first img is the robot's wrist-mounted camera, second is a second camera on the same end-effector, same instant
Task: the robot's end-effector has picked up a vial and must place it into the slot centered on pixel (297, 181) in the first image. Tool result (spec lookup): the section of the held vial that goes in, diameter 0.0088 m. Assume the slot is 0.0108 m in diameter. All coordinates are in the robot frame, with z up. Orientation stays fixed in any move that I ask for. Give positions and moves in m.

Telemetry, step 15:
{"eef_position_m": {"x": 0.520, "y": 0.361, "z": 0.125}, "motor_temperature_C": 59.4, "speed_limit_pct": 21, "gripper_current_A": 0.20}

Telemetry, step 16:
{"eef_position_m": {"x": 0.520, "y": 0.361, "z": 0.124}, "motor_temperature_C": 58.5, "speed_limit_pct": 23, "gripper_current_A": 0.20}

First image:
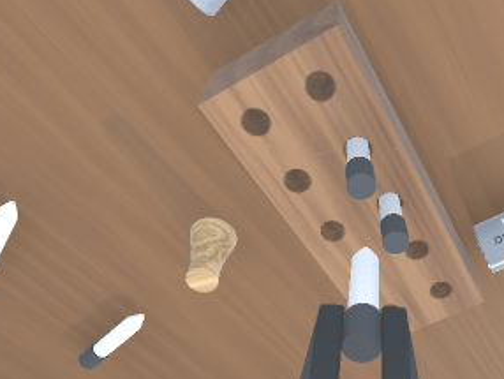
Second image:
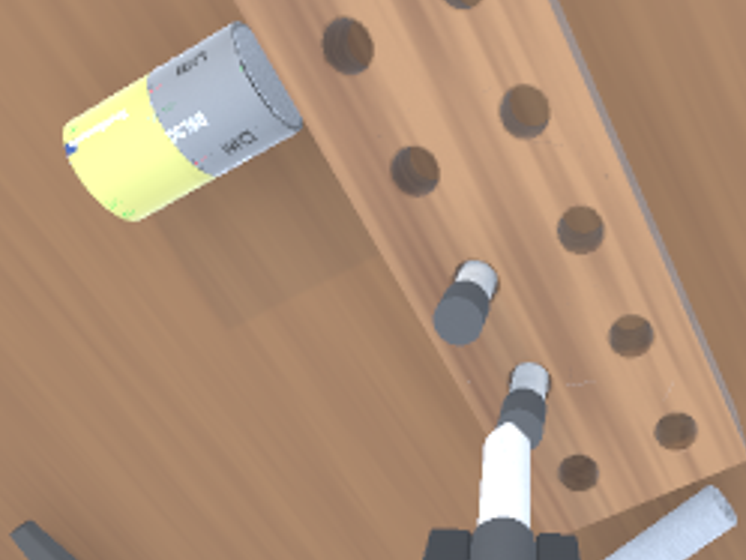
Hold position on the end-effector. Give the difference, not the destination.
{"x": 0.000, "y": 0.000, "z": 0.000}
